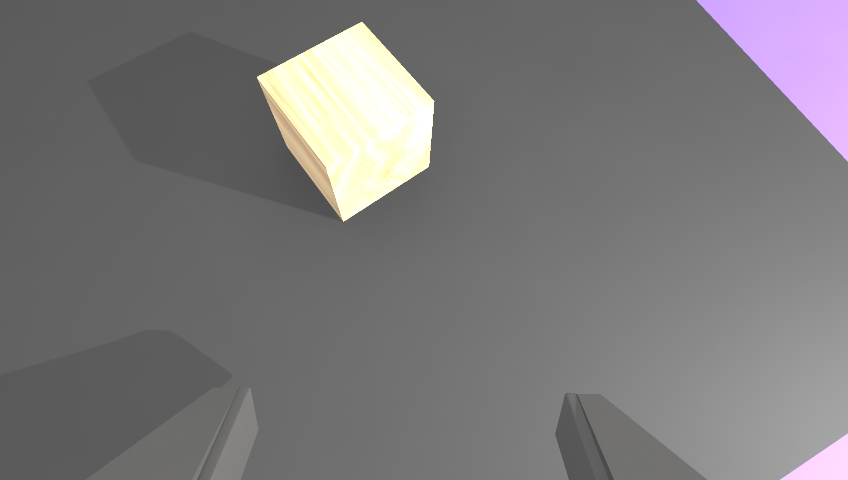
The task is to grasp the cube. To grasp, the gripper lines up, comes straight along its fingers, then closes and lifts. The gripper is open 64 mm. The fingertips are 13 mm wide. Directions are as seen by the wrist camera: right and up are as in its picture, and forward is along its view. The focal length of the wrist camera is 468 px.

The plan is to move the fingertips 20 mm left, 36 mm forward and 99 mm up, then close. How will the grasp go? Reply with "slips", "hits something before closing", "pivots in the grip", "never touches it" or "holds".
never touches it

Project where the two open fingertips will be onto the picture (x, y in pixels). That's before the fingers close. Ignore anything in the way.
(230, 15) and (453, 23)

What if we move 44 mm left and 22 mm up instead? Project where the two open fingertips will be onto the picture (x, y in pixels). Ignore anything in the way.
(42, 301) and (349, 308)

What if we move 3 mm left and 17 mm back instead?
(201, 444) and (570, 450)

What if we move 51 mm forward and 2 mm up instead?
(313, 345) and (513, 349)

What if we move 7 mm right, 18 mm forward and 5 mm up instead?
(309, 362) and (564, 367)
